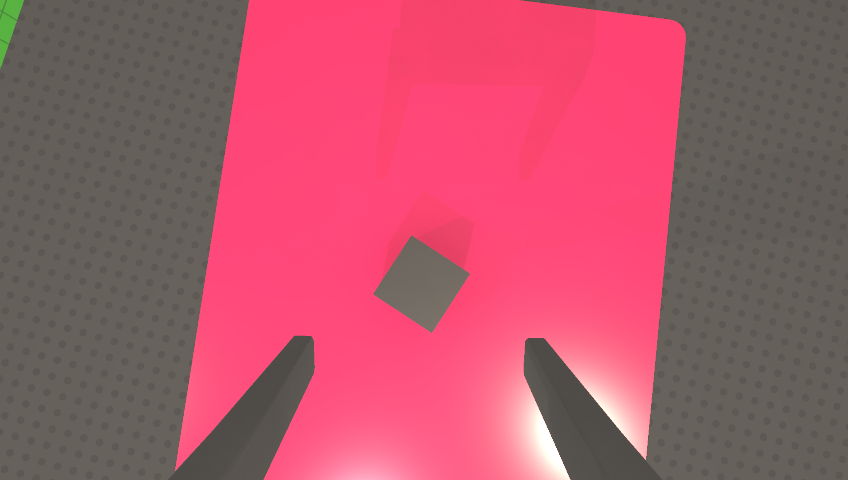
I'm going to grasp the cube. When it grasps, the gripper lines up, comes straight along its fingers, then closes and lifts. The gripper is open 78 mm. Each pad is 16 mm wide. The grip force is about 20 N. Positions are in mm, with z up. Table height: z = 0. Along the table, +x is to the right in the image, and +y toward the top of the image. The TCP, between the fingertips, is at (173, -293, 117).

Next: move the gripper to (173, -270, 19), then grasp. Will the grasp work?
Yes.
